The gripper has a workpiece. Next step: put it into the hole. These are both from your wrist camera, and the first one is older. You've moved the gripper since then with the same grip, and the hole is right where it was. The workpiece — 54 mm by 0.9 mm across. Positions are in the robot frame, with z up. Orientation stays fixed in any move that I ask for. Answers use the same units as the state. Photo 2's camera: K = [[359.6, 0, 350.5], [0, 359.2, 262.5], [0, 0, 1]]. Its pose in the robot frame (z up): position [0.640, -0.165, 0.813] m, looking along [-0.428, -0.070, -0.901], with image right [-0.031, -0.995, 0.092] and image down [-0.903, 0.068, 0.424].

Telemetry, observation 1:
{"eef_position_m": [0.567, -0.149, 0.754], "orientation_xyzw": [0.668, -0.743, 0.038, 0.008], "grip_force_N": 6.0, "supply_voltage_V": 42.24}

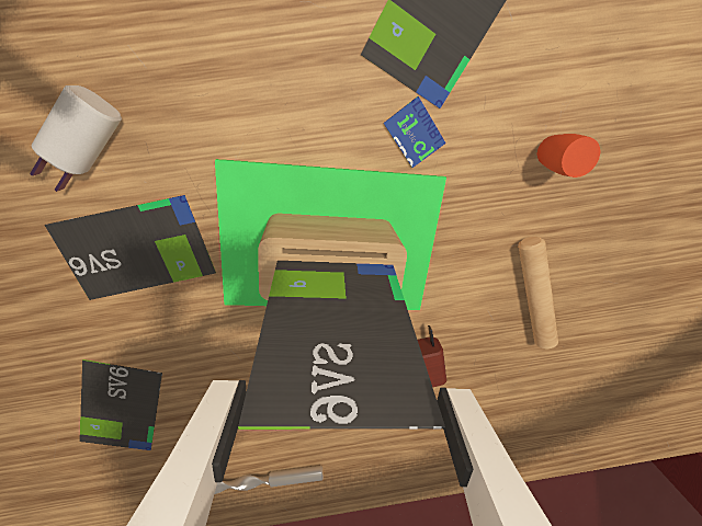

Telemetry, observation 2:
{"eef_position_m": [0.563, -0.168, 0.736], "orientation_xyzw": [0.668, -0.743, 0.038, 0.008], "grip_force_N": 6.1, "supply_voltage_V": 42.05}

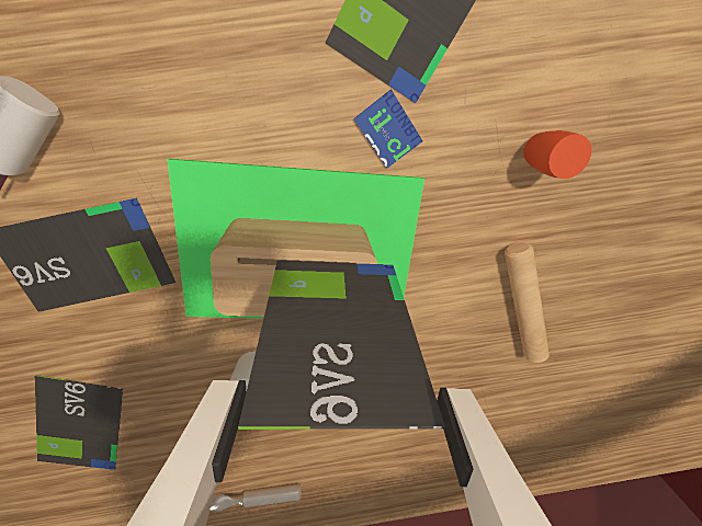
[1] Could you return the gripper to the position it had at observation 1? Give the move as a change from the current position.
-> [0.004, 0.019, 0.018]
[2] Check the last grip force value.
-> 6.1 N
